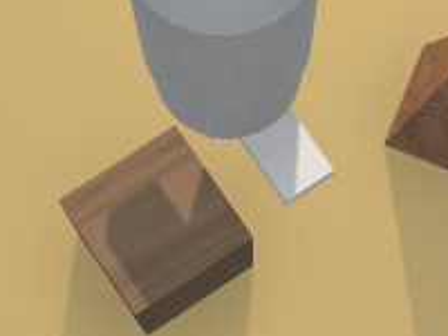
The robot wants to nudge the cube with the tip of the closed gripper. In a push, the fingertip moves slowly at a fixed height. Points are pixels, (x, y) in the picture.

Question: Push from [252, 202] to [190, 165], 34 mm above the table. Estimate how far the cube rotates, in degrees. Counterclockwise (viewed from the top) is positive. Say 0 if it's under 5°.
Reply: 13

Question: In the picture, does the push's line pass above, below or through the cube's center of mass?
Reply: Above it

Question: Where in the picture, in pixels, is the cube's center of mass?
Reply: [160, 234]

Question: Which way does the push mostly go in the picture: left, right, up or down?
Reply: left
